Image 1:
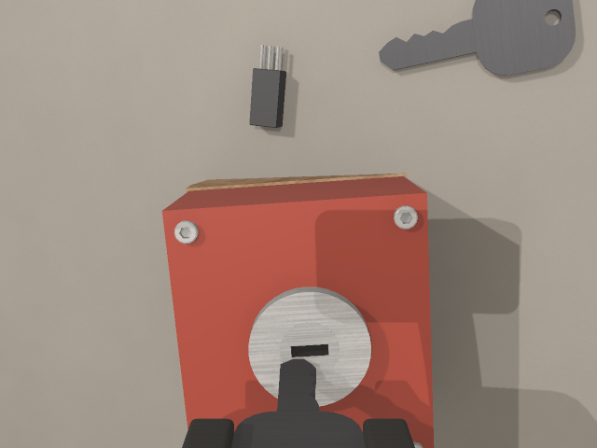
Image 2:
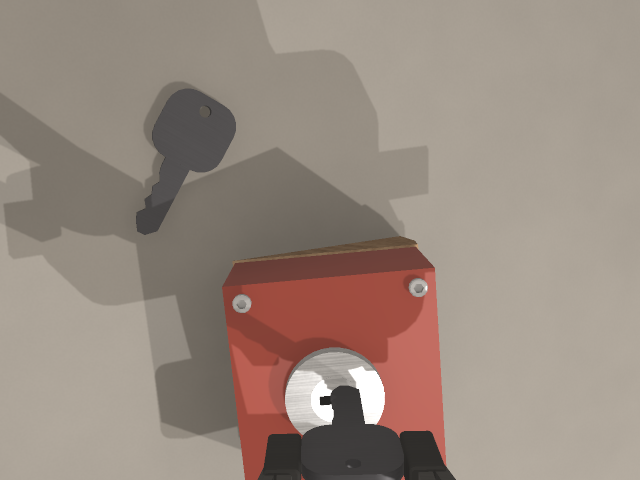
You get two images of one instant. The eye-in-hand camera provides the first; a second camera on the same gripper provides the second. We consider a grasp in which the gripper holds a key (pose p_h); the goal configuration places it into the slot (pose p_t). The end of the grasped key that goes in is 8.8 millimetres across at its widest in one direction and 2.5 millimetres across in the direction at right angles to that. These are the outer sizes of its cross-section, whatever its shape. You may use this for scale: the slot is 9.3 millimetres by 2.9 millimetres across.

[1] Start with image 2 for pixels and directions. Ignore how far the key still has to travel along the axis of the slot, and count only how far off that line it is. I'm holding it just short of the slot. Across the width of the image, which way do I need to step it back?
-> To the left.

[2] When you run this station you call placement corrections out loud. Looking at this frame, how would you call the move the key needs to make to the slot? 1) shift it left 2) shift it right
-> 1

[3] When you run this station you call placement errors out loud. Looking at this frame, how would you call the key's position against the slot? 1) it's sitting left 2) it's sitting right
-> 2

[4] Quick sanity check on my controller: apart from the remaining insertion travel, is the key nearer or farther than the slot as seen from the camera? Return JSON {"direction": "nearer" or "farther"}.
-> {"direction": "nearer"}

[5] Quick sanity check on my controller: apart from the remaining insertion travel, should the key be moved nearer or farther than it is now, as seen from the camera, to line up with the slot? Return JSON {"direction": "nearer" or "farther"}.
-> {"direction": "farther"}

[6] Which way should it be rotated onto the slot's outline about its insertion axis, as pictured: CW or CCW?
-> CCW

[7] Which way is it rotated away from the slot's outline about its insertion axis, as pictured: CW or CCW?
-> CW
